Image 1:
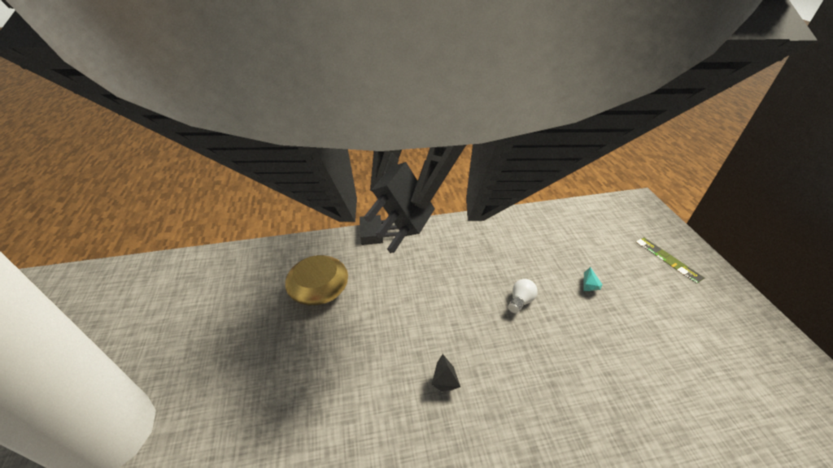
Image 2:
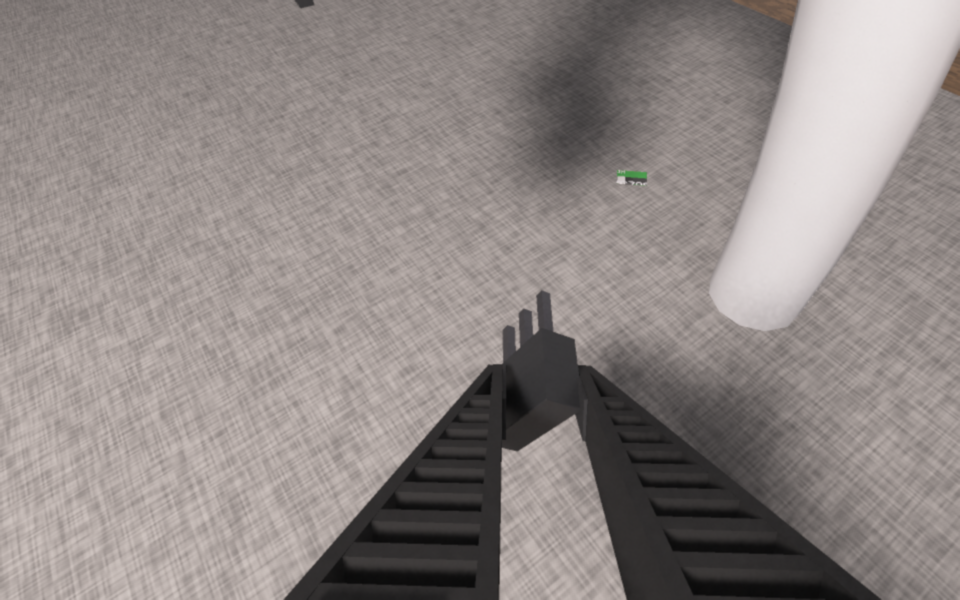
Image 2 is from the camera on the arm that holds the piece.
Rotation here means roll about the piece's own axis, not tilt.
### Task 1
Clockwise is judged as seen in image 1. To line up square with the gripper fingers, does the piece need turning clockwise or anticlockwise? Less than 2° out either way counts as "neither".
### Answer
Clockwise
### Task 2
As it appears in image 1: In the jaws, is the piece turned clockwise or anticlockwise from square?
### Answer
Anticlockwise
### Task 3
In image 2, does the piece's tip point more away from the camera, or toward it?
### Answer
Away
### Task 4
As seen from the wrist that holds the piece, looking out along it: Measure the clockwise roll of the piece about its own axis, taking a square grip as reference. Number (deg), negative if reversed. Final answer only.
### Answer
30
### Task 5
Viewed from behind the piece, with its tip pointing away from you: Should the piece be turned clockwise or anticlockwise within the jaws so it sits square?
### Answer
Anticlockwise
